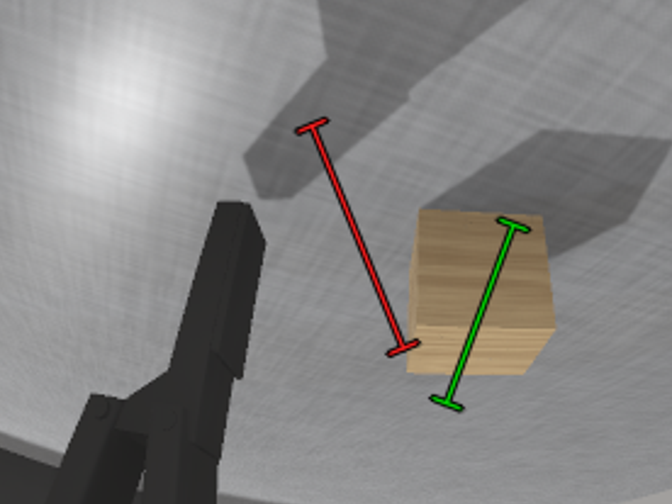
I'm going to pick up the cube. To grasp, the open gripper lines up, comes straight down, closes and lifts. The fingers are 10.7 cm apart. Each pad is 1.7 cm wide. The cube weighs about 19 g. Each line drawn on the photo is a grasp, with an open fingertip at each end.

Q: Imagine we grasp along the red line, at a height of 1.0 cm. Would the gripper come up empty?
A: Yes
